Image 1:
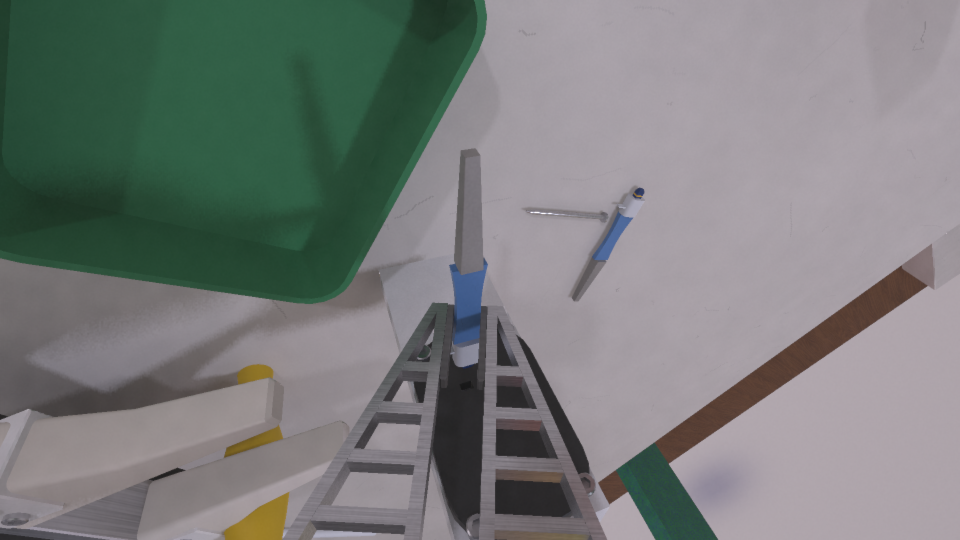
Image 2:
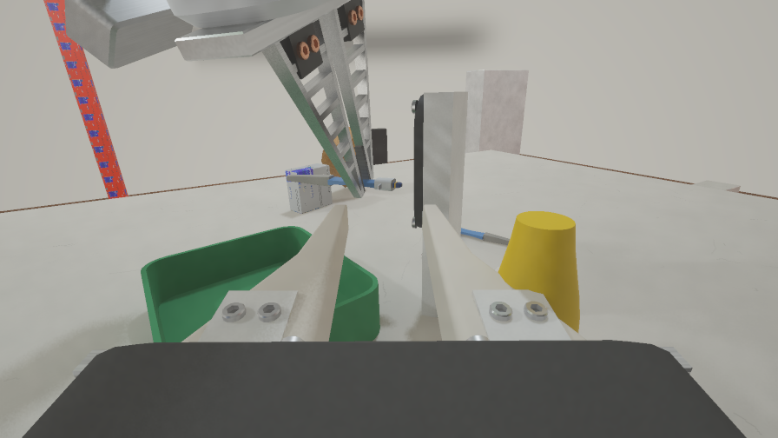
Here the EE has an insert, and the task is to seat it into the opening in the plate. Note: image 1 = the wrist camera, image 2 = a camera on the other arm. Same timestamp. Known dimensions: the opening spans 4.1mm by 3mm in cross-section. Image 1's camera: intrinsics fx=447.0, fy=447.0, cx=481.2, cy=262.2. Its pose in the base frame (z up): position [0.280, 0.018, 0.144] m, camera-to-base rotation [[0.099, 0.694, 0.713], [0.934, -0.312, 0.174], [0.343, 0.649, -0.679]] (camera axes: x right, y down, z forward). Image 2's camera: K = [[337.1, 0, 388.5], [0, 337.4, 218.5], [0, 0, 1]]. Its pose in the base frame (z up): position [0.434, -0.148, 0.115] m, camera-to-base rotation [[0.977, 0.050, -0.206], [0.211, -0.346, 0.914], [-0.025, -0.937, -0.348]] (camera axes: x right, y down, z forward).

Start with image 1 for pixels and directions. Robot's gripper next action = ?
It's lined up and straight, so slide it straight in.

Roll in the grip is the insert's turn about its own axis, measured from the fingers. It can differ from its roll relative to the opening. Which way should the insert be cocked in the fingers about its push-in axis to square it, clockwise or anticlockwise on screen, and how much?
clockwise, 22°
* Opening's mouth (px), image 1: (466, 386)
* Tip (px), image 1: (466, 365)
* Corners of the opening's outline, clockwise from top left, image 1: (459, 384), (471, 380), (473, 388), (462, 391)
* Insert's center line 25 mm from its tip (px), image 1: (467, 313)
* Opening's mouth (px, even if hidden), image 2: (422, 186)
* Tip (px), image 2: (401, 185)
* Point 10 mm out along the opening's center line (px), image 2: (404, 185)
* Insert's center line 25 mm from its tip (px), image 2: (360, 182)
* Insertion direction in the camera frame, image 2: [0.94, 0.10, -0.33]
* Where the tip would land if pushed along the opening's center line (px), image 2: (422, 186)
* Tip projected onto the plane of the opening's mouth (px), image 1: (466, 385)
